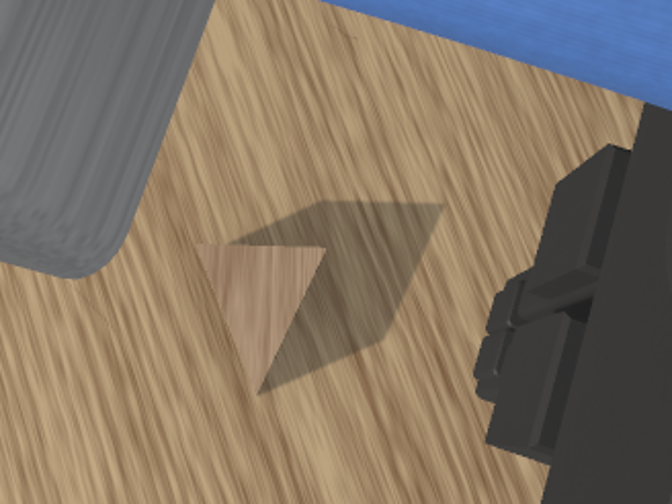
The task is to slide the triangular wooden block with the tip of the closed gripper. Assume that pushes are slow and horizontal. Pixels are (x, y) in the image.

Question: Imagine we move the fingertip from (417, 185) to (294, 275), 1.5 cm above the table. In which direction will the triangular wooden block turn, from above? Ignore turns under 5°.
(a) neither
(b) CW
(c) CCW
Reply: a
